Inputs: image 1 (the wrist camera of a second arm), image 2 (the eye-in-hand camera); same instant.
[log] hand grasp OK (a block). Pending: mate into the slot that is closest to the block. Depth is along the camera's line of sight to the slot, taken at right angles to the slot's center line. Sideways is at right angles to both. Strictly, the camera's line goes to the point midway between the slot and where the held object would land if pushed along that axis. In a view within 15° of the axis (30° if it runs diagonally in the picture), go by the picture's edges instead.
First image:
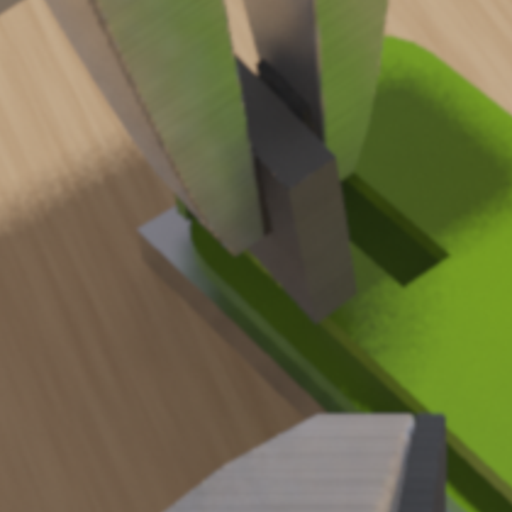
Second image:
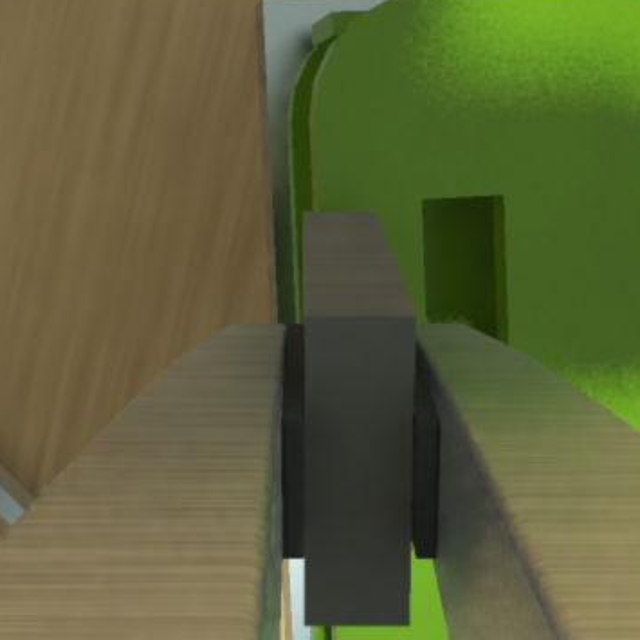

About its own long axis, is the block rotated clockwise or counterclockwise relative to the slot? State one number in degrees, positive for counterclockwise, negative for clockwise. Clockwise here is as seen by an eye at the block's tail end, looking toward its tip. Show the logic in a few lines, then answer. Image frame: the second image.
Across its tip, its midline runs from (303, 317) to (374, 317)
Matched to the slot, that would run from (303, 318) to (374, 316)
So it's rolled about 2° clockwise
So: -2
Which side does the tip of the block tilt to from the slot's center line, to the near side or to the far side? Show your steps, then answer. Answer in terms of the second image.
Tip at (338, 317)
30 mm back along its center line: (350, 414)
If it were straight, that would be at (406, 373)
The difference has a component of 24.1 px to the near side
At about 10.68 px/mm, that's 24.1 / 10.68 = 2.3 mm
Its tail end leans asin(2.3 / 30) = 4° that way, so its tip points to the far side
So: far side
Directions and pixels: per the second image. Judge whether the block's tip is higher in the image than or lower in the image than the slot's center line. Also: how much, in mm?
9.2 mm lower
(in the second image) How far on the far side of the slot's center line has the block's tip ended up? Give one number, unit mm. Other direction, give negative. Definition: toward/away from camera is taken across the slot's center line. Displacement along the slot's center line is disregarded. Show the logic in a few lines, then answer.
The second image: tip at (338, 317), slot at (466, 307)
The first image: tip at (288, 255), slot at (372, 223)
Let g be the gap along the axis, d the offset away from the second image's camera, and s the offset downward in the second image
s ≈ 9.2 mm
In the second image it looks -13.1 mm out along the axis: 0.36 g + 0.93 d - 0.09 s = -13.1
In the first image it looks -5.0 mm out along the axis: 0.66 g + 0.07 d - 0.75 s = -5.0
Solving: g = 4.5 mm, d = -14.9 mm
So: -14.9
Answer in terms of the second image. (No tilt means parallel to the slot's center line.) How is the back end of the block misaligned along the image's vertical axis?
Tilted down
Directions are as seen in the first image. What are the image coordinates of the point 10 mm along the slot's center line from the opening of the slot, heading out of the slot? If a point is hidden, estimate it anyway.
(372, 184)
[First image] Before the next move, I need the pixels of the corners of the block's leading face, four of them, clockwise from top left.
(220, 218), (261, 190), (357, 293), (316, 324)
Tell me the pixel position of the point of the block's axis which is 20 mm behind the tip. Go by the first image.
(274, 194)
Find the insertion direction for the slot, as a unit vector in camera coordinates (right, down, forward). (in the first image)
[-0.05, 0.66, 0.75]
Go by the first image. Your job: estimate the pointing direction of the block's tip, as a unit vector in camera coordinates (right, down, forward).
[-0.01, 0.50, 0.87]
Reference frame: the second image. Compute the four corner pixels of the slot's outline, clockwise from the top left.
(421, 199), (504, 194), (511, 412), (429, 420)
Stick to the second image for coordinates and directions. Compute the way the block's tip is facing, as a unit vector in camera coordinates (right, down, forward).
[0.00, -0.18, 0.98]
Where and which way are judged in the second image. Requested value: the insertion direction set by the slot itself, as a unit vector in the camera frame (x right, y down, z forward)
[-0.17, -0.06, 0.98]
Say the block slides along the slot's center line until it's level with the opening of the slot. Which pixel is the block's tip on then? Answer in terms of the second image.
(331, 311)
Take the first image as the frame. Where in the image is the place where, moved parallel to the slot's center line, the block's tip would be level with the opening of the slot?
(289, 273)
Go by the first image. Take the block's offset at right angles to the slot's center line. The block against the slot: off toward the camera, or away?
toward the camera
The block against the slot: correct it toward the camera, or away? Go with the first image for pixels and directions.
away
